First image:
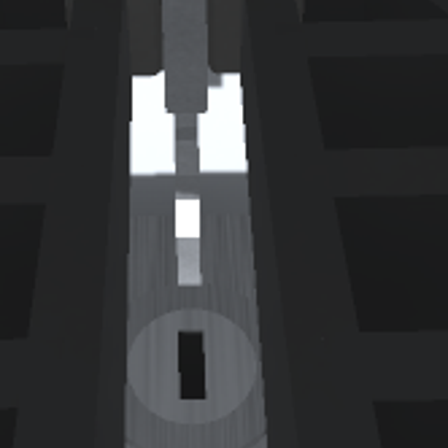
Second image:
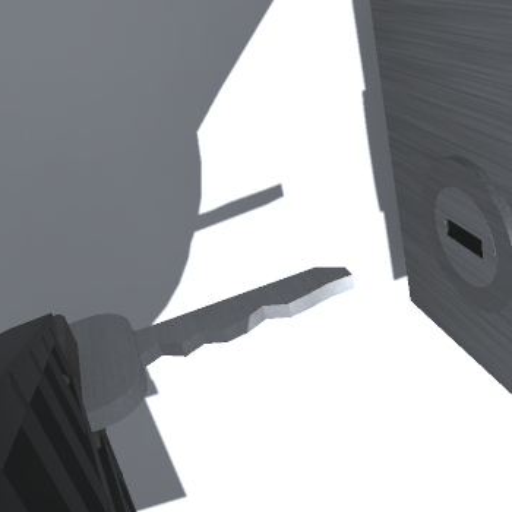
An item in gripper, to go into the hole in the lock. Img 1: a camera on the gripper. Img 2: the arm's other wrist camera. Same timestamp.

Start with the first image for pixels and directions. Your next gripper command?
It's lined up and straight, so guide it straight in.
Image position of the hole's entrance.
[191, 364]
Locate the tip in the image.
[189, 274]
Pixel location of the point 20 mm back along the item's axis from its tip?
[186, 127]
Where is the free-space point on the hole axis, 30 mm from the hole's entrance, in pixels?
[186, 161]
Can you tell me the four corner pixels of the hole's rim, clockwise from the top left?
[178, 330], [203, 330], [206, 399], [179, 399]
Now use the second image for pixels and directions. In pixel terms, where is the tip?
[349, 277]
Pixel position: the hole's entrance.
[463, 237]
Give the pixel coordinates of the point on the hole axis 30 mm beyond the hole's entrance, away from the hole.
[233, 319]
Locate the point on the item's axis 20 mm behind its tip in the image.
[203, 329]
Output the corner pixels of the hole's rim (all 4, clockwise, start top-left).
[445, 216], [482, 240], [483, 259], [447, 234]
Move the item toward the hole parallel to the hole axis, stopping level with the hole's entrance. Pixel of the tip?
[463, 237]
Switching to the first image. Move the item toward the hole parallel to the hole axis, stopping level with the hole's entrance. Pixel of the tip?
[191, 364]
